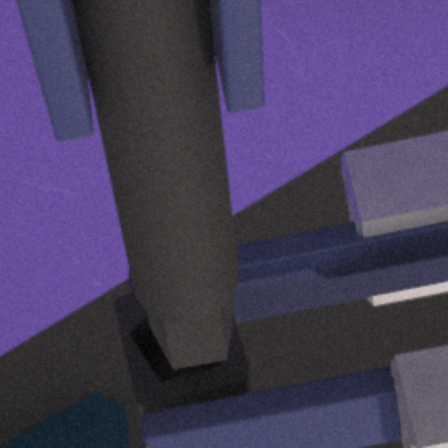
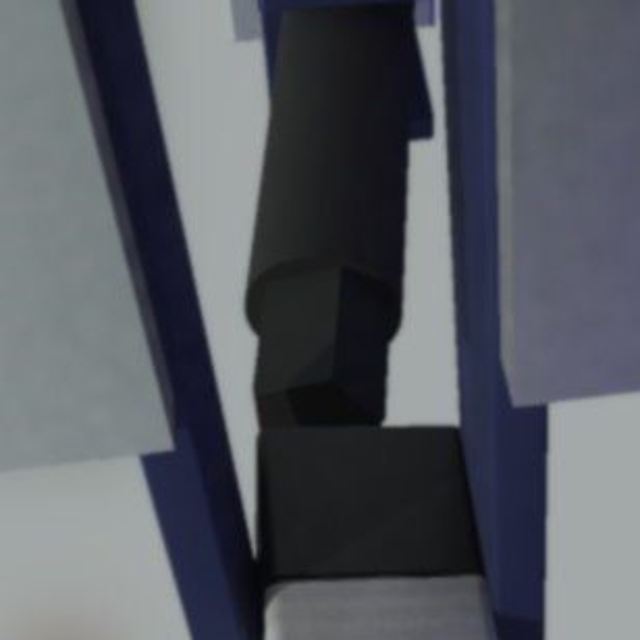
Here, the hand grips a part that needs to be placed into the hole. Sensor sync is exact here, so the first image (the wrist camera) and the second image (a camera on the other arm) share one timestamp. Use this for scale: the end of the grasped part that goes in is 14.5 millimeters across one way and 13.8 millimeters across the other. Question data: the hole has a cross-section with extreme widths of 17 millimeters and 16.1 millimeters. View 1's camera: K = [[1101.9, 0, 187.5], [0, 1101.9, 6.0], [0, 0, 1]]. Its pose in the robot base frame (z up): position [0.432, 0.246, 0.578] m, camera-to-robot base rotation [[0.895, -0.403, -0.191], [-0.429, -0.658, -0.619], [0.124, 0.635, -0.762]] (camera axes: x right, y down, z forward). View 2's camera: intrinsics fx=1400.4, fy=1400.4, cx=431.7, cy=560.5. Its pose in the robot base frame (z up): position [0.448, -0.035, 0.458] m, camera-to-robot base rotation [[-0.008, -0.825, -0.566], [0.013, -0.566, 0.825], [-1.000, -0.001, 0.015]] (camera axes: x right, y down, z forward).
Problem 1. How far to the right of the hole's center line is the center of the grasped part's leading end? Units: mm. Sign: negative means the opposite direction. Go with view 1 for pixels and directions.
2.5
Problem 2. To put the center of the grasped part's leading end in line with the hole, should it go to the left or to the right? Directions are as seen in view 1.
left
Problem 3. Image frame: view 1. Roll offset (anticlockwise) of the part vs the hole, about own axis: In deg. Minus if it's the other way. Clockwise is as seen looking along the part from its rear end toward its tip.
-6
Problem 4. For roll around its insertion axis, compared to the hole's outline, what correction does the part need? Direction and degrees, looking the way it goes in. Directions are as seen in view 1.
Counterclockwise 6°
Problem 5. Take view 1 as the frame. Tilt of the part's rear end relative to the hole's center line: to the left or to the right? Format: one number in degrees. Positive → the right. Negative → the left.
-1
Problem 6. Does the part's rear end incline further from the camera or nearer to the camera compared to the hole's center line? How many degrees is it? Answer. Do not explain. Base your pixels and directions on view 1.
8° further
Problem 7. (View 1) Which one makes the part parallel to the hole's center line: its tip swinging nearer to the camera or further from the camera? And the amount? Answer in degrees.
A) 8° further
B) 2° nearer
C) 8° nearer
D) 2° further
A
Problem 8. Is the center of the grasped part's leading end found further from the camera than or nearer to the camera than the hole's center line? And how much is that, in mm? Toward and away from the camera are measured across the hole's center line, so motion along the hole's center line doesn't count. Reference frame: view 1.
3.6 mm nearer
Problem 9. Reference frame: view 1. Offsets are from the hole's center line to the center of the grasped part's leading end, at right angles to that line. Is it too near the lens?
Yes
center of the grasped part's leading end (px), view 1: [194, 333]
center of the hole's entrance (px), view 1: [180, 335]
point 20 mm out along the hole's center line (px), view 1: [171, 278]
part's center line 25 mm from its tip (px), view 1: [179, 239]
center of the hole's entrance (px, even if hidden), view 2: [355, 488]
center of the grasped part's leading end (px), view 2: [314, 423]
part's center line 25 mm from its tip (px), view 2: [328, 260]
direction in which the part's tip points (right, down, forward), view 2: [-0.02, 0.81, -0.58]
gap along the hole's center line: 7.2 mm
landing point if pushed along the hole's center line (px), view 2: [318, 476]
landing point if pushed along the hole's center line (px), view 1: [197, 352]
